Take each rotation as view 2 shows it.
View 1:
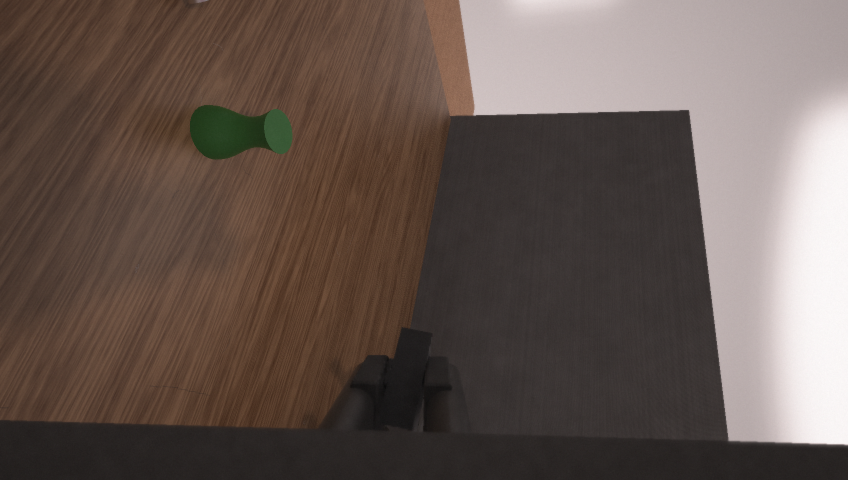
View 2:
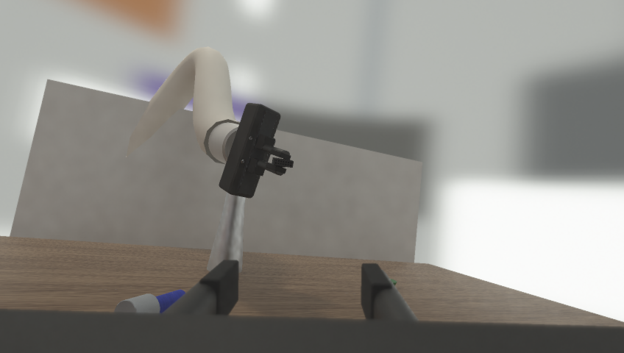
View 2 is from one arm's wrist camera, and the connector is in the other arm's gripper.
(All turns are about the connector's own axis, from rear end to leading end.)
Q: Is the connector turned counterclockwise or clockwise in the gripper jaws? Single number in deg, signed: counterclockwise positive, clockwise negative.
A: 11
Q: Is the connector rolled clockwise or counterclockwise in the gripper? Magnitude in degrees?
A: 11° counterclockwise
